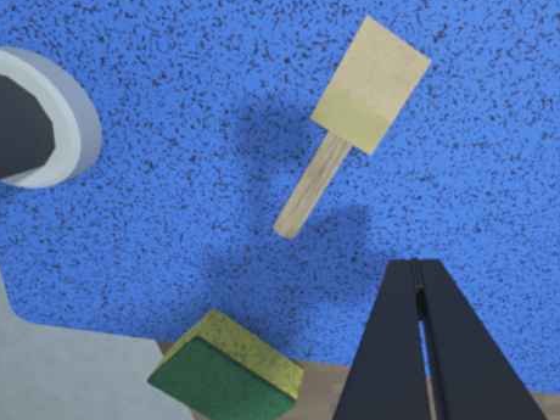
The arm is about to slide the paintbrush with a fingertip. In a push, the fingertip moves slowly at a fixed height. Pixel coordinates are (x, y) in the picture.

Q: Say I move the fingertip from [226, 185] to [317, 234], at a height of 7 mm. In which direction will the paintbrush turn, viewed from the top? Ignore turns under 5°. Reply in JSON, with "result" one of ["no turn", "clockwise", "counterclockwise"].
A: {"result": "counterclockwise"}

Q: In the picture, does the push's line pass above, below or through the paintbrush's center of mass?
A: Below it

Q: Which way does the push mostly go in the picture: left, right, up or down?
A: right
